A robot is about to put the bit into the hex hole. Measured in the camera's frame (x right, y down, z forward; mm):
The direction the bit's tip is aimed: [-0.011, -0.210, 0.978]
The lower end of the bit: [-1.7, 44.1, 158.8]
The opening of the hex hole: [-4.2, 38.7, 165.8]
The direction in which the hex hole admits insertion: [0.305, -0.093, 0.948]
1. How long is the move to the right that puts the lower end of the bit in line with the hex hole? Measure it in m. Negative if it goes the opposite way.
-0.0047
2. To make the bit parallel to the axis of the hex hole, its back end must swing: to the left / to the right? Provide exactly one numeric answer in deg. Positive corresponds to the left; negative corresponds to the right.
18
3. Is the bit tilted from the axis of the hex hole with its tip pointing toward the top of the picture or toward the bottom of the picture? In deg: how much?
Up, 7°
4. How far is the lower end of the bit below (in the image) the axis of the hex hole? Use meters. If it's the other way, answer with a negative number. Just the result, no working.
0.0047
